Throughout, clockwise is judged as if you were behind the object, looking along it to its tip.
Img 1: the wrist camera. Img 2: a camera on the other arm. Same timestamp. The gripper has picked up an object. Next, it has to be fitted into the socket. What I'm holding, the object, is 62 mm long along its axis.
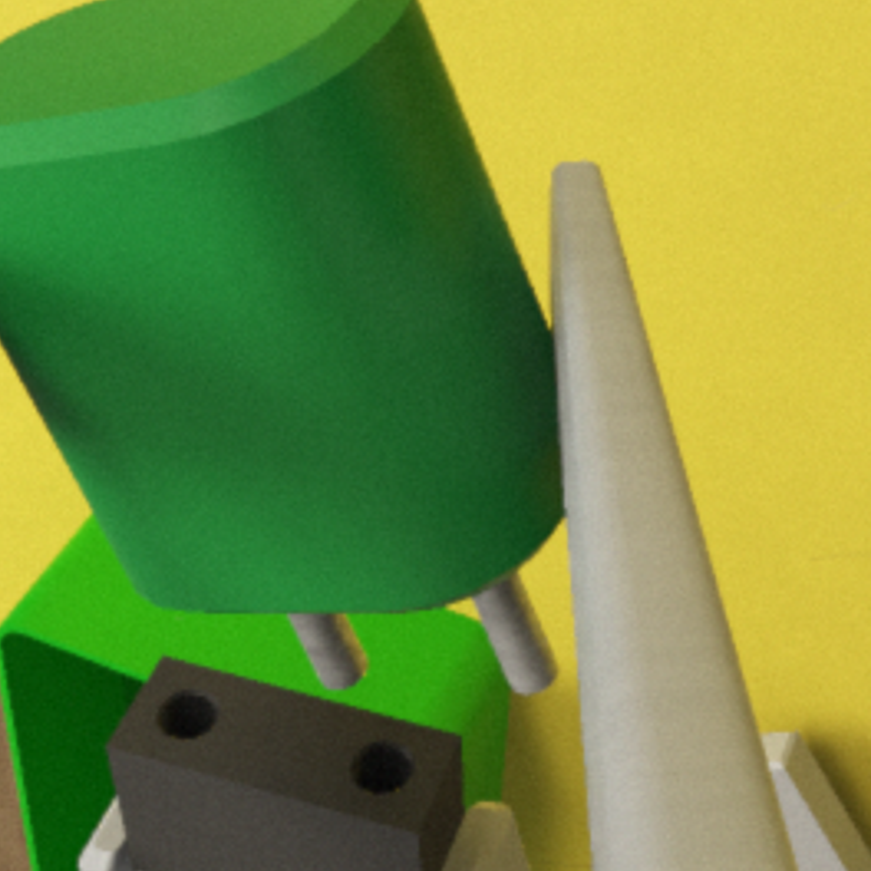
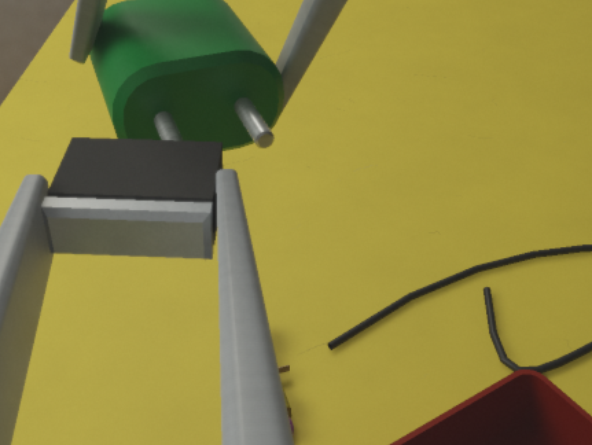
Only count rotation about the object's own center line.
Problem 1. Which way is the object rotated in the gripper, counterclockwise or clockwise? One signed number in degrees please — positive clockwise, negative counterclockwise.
+24
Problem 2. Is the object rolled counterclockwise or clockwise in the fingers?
Clockwise
